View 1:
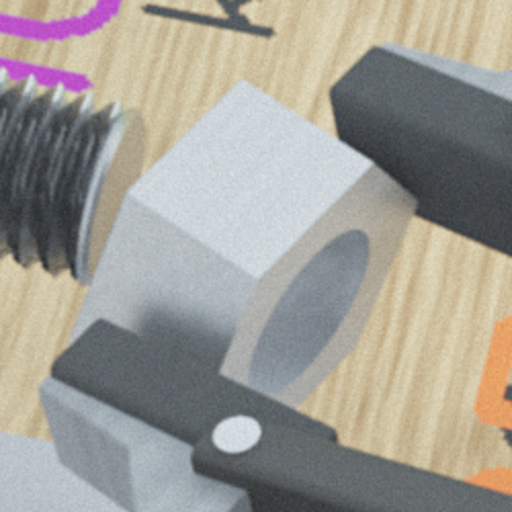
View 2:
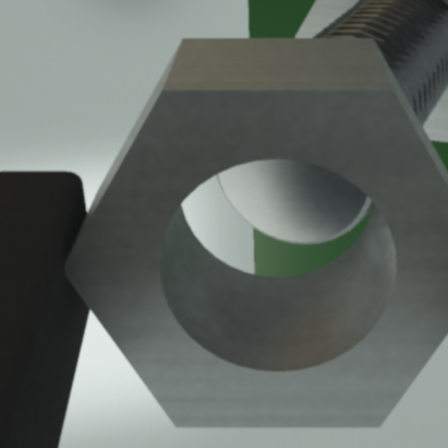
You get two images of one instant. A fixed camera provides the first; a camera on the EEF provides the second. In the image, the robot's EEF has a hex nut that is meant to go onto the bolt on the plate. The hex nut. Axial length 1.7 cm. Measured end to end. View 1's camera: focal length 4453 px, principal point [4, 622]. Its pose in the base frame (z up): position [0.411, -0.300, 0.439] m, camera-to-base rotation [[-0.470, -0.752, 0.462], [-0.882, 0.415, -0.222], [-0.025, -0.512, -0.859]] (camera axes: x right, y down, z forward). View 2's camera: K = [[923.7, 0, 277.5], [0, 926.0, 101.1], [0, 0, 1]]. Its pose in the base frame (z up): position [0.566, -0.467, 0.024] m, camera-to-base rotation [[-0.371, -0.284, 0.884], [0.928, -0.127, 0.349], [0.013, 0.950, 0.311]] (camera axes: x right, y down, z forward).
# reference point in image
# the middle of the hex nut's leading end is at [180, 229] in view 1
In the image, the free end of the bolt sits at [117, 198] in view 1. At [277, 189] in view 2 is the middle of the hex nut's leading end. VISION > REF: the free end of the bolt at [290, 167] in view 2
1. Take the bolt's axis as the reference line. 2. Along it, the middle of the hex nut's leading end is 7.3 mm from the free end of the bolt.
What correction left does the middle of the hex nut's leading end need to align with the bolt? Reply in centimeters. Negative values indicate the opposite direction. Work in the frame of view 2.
0.12

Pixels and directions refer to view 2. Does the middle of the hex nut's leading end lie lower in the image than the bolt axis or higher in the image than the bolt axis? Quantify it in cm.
higher, 0.05 cm

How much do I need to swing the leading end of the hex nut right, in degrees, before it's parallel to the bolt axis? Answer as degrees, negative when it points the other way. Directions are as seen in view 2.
19.9

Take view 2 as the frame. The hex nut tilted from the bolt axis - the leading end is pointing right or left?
left

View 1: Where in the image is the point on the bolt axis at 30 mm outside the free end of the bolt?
[392, 276]

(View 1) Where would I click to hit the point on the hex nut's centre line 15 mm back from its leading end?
[294, 303]

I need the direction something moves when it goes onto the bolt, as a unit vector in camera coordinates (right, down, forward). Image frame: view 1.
[-0.94, -0.29, 0.20]

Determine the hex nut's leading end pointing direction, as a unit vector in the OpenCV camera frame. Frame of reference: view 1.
[-0.76, -0.54, 0.35]

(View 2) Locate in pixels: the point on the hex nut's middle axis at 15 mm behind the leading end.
[277, 258]

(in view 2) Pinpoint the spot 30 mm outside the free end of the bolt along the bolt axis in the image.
[170, 299]

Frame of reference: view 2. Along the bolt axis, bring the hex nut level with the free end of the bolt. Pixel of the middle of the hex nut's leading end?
[300, 163]

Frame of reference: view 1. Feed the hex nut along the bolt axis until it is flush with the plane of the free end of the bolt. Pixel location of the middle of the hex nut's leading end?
[113, 210]

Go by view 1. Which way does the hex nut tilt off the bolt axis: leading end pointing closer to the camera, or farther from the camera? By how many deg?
farther, 11.6°

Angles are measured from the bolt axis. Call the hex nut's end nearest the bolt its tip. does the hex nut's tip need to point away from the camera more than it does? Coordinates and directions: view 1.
no
